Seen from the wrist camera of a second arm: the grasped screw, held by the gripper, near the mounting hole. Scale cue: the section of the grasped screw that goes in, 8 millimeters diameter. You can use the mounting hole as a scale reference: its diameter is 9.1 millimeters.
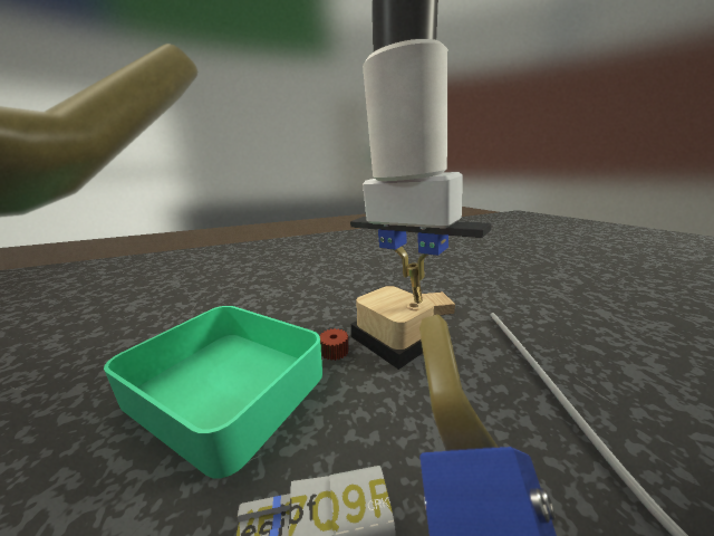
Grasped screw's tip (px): [418, 301]
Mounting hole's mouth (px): [413, 305]
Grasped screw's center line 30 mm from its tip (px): [414, 273]
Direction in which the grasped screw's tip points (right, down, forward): [0.22, 0.89, 0.39]
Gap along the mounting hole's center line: 5.0 mm
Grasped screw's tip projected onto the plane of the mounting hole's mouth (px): [418, 306]
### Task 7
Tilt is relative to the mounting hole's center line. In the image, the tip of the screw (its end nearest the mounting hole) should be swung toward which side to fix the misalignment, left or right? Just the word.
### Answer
left
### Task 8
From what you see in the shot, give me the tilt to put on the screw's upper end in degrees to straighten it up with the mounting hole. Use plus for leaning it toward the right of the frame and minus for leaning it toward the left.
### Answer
11°
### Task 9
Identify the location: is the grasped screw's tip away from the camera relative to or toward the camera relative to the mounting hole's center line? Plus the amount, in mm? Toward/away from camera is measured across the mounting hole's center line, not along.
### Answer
Unclear from this view: probably between 7.0 mm toward and 3.0 mm away. I'd look again from closer, or from another side.
